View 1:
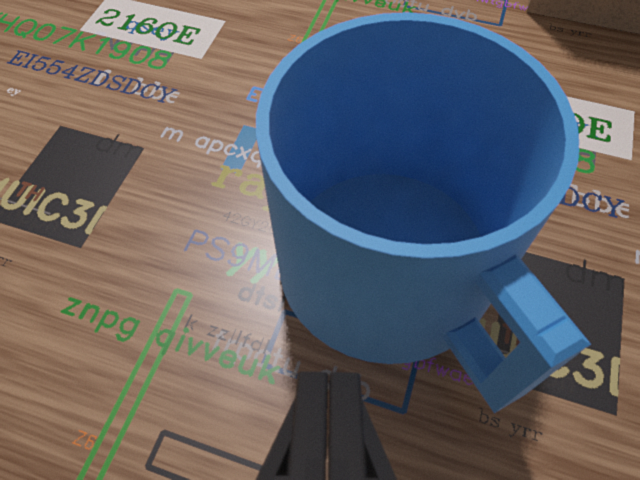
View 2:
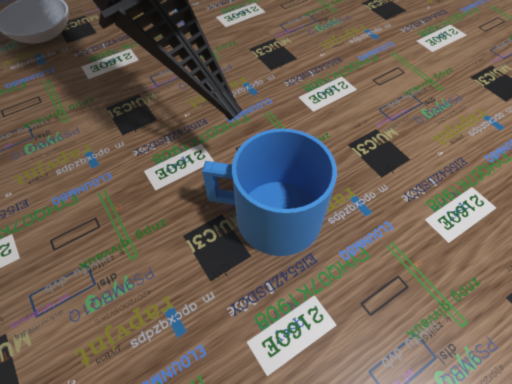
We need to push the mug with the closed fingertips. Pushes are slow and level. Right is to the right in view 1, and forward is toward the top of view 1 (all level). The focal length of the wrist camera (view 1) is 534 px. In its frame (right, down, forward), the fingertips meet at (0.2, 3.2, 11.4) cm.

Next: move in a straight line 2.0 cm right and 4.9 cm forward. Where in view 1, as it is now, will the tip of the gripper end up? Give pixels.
(402, 201)

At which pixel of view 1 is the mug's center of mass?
(403, 225)

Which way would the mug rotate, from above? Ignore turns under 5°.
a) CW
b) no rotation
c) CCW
b

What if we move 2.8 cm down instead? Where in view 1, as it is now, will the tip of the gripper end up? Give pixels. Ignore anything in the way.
(328, 418)

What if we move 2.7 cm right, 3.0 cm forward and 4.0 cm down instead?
(415, 325)

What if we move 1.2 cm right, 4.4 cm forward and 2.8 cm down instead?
(366, 267)

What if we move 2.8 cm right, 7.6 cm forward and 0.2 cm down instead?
(422, 126)
